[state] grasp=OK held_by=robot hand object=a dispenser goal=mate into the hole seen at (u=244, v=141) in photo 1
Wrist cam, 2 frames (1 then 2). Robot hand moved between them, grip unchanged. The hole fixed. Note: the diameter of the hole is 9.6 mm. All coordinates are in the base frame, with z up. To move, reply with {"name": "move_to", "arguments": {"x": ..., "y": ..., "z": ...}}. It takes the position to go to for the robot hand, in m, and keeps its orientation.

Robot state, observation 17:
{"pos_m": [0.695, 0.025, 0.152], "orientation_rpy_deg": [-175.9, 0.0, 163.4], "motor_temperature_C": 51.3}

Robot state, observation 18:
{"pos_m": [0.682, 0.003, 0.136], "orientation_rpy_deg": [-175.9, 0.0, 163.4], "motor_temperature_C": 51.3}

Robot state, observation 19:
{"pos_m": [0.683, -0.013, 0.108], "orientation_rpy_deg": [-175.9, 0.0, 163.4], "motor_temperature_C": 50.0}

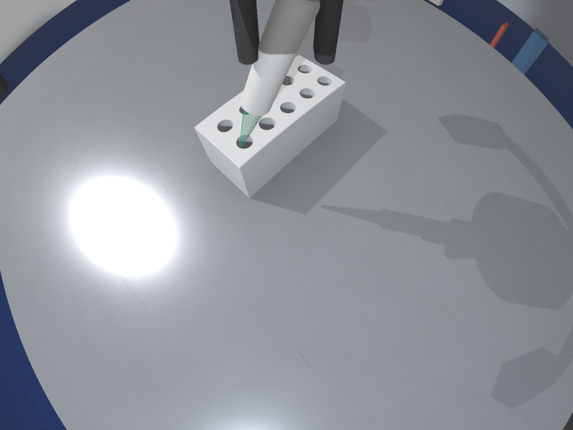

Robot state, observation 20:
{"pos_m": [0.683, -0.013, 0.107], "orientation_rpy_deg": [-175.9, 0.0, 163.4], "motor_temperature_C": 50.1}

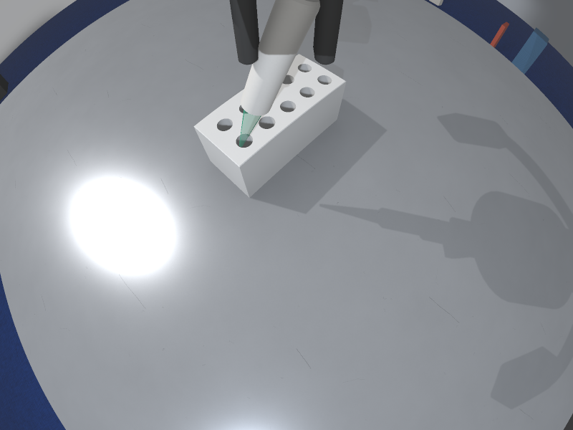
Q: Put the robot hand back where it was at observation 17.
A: {"name": "move_to", "arguments": {"x": 0.695, "y": 0.025, "z": 0.152}}
